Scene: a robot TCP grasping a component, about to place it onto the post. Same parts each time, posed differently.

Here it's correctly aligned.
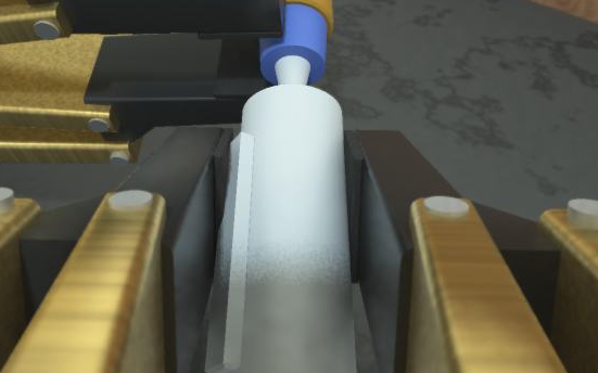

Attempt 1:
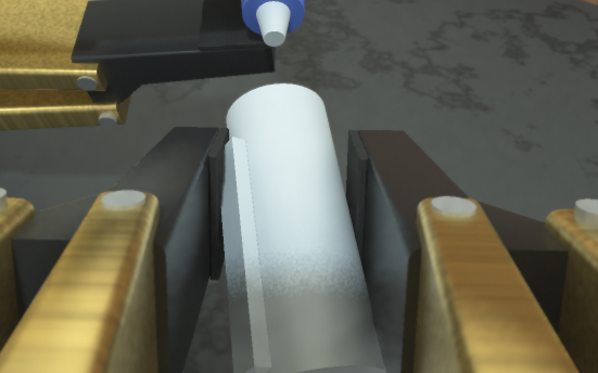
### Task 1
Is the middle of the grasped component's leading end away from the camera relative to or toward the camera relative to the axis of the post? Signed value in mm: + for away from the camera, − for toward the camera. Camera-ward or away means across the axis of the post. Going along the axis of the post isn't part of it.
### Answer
4
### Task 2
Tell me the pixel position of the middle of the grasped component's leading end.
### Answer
(275, 115)
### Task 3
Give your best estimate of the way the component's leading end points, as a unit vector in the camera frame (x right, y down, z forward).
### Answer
[-0.13, -0.77, 0.63]

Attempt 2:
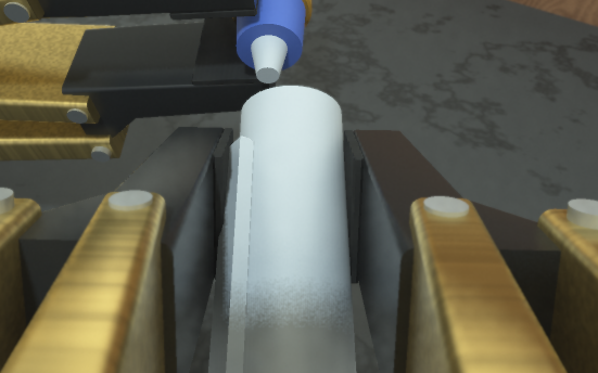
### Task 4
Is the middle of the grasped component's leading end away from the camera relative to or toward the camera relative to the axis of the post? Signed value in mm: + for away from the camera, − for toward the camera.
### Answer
4
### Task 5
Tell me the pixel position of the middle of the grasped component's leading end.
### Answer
(291, 114)
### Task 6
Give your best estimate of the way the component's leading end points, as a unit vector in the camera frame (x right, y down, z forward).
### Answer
[0.02, -0.83, 0.56]

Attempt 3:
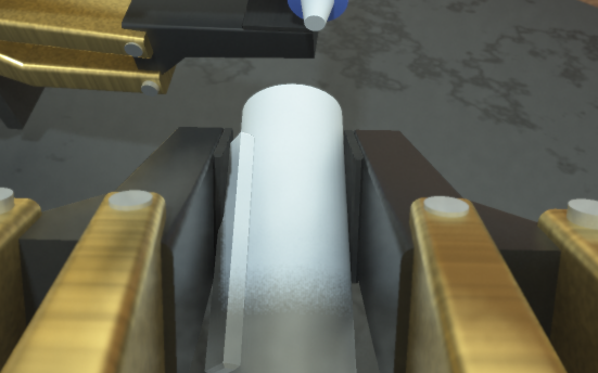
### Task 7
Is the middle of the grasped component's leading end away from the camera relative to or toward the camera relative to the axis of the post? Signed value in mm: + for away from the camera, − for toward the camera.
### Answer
4
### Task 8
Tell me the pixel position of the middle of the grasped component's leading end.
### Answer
(292, 115)
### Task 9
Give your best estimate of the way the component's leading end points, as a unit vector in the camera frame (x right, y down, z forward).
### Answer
[0.03, -0.79, 0.61]

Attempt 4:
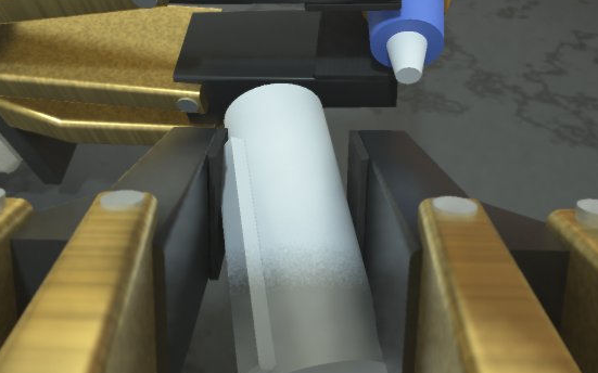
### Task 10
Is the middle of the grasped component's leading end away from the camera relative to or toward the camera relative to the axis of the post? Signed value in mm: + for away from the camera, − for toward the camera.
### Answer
10
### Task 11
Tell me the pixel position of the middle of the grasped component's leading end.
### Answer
(273, 116)
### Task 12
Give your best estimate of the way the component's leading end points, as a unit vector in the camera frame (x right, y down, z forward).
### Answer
[-0.15, -0.76, 0.64]
